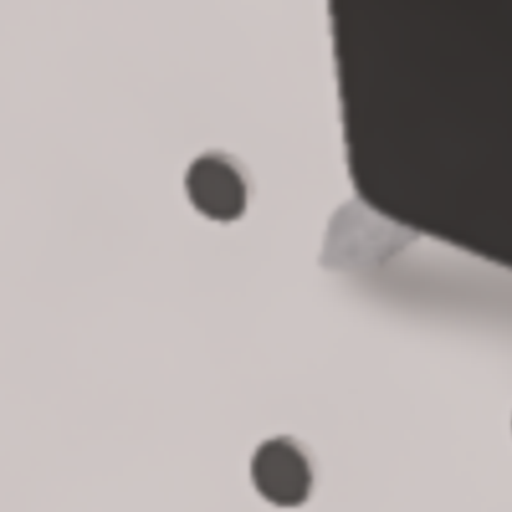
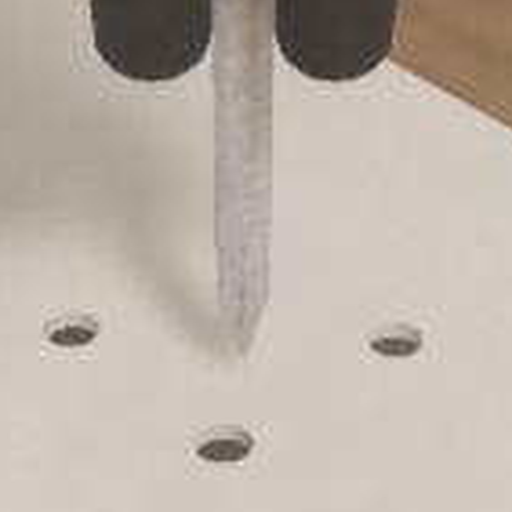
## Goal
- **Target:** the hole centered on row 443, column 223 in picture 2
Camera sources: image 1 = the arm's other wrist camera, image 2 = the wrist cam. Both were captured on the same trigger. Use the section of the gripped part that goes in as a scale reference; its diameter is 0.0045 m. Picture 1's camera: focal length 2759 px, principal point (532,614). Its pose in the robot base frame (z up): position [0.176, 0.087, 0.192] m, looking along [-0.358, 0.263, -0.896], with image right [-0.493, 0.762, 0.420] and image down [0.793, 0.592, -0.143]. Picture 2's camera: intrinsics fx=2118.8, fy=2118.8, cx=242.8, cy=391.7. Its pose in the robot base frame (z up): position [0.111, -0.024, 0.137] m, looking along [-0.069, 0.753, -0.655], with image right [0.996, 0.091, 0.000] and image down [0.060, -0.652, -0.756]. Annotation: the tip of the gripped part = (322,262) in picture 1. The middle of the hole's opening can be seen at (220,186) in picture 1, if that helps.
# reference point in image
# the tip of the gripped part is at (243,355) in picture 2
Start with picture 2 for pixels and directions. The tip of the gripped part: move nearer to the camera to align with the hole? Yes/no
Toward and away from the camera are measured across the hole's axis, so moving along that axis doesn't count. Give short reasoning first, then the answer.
Picture 2: tip at (243,355), hole at (223,443)
Picture 1: tip at (322,262), hole at (220,186)
Let g be the gap along the axis, d the offset away from picture 2's camera, and s the offset to the right in picture 2
s ≈ 1.7 mm
In picture 2 it looks 7.4 mm out along the axis: 0.74 g + 0.67 d = 7.4
In picture 1 it looks 8.3 mm across the axis (down is positive): 0.96 d + 0.29 s = 8.3
Solving: g = 2.6 mm, d = 8.1 mm
Answer: Yes

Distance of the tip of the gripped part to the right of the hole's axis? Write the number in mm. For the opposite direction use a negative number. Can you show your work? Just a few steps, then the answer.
Tip at (243,355), hole at (223,443)
Gap along the axis ≈ 2.5 mm
Pushed straight in, it lands at (243,378)
Its miss has a component of 19.9 px to the right
Scale that way ≈ 12.03 px/mm
Offset = 19.9 / 12.03 = 1.7 mm
Answer: 1.7
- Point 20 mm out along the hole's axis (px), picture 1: (324,93)
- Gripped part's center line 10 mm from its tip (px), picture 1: (377,222)
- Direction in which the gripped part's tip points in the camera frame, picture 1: [-0.42, 0.14, 0.90]
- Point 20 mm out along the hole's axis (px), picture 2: (221,247)
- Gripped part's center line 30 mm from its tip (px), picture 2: (243,46)
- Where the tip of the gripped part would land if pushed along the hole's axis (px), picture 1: (309,272)

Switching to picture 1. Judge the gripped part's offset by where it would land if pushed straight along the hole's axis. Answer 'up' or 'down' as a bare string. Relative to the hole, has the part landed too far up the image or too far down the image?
down

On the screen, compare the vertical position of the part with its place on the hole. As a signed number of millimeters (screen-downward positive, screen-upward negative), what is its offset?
+5.2 mm

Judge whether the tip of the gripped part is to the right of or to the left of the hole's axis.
Right

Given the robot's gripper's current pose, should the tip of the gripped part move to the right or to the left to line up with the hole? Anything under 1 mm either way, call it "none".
Left
